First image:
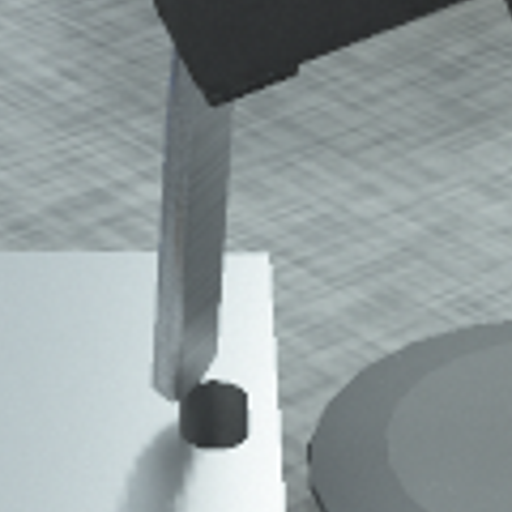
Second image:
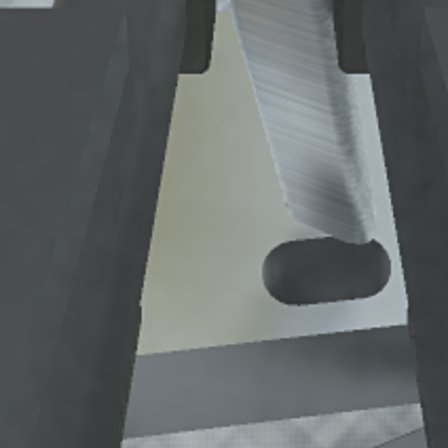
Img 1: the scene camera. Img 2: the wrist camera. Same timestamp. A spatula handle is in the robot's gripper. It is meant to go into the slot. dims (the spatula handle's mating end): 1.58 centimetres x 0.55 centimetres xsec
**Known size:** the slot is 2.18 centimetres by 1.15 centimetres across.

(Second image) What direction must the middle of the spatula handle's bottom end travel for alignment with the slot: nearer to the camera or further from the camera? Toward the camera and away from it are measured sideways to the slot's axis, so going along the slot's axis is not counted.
Nearer

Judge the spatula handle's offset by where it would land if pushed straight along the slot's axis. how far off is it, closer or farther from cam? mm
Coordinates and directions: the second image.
farther, 5.5 mm

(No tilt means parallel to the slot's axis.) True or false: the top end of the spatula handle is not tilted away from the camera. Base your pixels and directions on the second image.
True

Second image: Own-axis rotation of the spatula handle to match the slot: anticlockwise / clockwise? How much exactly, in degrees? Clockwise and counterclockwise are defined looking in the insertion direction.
33° anticlockwise

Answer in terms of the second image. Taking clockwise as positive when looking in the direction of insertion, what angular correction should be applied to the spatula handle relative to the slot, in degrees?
-33°

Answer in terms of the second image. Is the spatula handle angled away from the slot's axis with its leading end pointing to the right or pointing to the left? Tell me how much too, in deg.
7° right

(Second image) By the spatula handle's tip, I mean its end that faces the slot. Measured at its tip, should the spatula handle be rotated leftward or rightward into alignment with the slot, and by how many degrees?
Leftward, 7°
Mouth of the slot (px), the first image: [214, 414]
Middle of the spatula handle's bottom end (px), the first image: [183, 386]
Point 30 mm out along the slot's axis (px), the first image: [218, 258]
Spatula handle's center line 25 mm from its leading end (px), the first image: [190, 267]
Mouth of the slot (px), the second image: [326, 269]
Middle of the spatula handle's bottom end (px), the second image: [334, 227]
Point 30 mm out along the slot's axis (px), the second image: [334, 177]
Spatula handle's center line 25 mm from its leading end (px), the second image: [318, 155]
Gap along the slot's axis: 4.3 mm
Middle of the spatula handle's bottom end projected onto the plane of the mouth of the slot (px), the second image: [333, 239]
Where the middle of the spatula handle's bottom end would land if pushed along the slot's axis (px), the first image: [183, 408]
